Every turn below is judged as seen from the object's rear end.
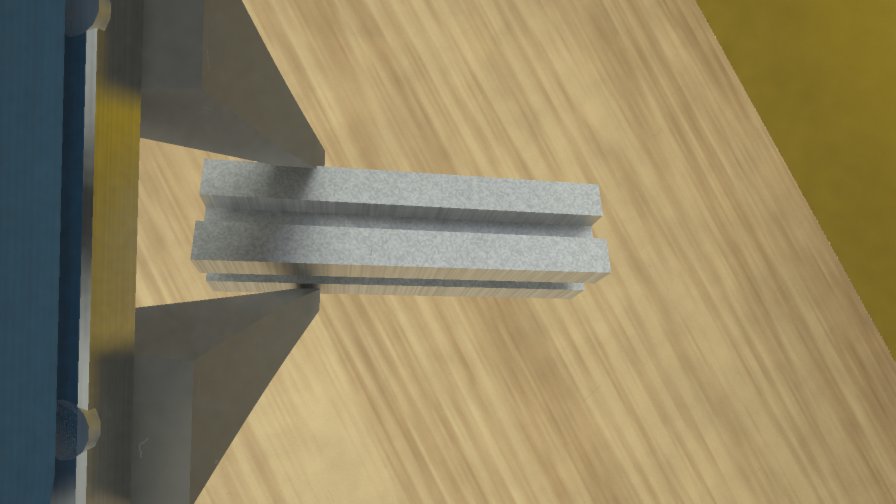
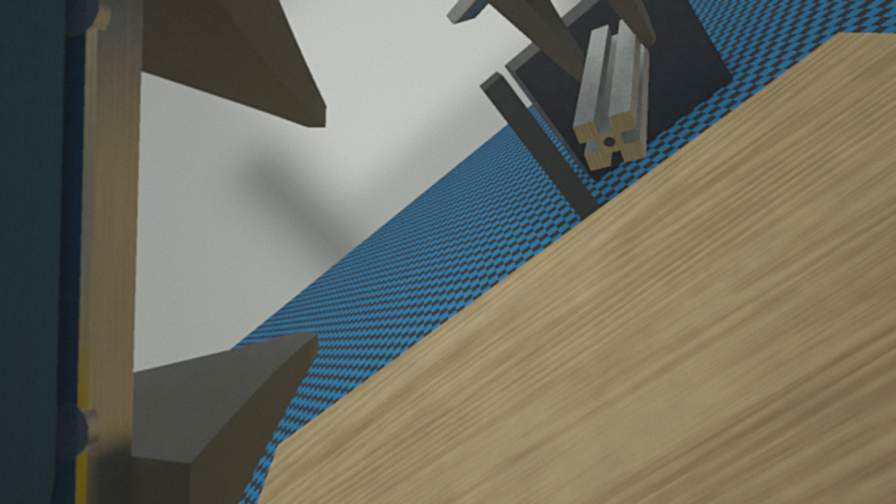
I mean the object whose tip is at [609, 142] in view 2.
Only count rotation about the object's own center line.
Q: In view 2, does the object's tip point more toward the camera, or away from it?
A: Toward
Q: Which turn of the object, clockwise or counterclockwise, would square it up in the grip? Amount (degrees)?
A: Clockwise, 22°
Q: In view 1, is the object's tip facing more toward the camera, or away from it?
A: Away
